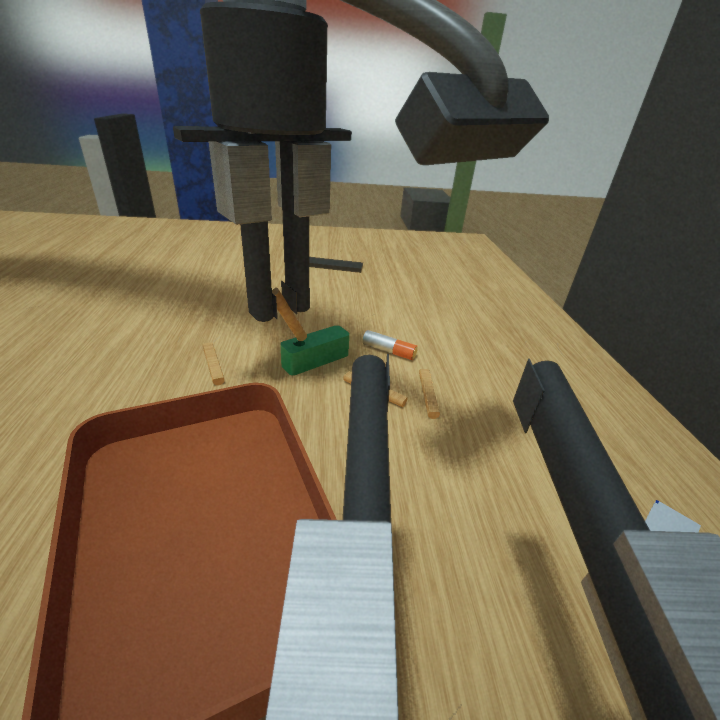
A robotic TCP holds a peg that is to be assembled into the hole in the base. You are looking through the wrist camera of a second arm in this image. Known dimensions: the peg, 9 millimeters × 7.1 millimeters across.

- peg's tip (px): (302, 336)
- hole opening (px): (299, 343)
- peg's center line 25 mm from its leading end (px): (289, 317)
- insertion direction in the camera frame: [-0.07, 0.82, 0.56]
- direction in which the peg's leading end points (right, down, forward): [0.27, 0.55, 0.79]
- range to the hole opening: 34.3 cm
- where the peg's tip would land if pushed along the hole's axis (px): (302, 341)
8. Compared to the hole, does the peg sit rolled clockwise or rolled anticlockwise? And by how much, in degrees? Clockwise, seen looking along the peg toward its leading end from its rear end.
Hard to tell from this view: probably between 31° clockwise and 9° anticlockwise. A closer look or another angle would help.
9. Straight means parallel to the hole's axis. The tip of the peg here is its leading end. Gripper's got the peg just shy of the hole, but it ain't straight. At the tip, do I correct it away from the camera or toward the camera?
Toward
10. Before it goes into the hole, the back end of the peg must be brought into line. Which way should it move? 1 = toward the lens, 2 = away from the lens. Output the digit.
2
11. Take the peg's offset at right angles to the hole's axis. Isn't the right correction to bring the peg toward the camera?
Yes
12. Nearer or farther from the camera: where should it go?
nearer
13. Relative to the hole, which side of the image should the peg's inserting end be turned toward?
Left
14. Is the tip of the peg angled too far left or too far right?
Too far right
